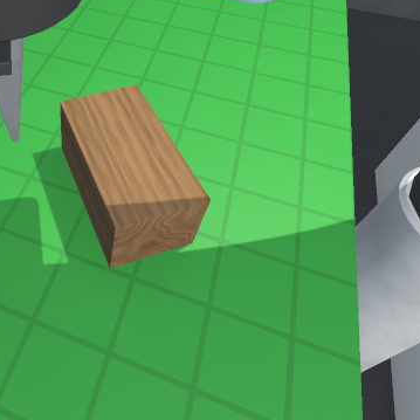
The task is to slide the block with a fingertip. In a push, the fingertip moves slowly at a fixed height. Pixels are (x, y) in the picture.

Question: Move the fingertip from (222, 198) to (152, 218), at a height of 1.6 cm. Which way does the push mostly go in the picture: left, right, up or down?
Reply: left

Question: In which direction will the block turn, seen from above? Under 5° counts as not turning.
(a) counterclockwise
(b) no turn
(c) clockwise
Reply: c
